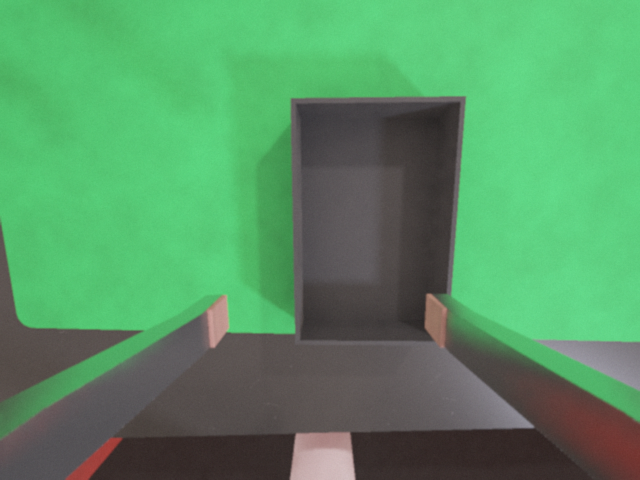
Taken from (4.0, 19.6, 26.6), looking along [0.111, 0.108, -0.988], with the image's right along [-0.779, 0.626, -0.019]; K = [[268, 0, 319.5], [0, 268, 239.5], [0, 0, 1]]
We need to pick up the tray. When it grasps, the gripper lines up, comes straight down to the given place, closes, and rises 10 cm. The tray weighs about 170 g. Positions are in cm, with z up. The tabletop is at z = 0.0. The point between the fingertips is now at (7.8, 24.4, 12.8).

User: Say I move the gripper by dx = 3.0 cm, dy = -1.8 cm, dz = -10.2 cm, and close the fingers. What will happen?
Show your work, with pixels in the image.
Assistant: Open fingertips: (231, 270) and (346, 269)
Their height above the table: 2.6 cm
Way in: clear.
The fingers overlap it by 1.9 cm from their tips.
Width at the pads: 0.4 cm
Once gripped, the pads press on it head-on.
Weight: about 170 g
Center of mass: (368, 226), 7.7 cm horizontally from the middle of where it's gripped
The pads can hold that.
Answer: It's held firmly, and lifts cleanly.

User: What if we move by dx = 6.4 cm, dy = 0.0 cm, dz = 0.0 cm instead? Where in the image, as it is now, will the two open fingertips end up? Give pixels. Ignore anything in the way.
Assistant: (145, 377) and (332, 377)

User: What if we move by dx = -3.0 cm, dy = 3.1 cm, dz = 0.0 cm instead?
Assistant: (307, 321) and (505, 321)

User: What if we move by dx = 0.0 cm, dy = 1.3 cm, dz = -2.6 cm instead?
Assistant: (256, 310) and (422, 309)

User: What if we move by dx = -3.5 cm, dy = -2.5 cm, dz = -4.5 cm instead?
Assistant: (265, 226) and (422, 224)

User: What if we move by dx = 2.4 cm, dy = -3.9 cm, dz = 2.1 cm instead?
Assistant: (116, 298) and (347, 297)

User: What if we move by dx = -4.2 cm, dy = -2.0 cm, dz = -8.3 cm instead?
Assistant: (285, 222) and (415, 220)

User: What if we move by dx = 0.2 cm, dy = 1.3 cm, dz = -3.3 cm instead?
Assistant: (257, 306) and (416, 306)
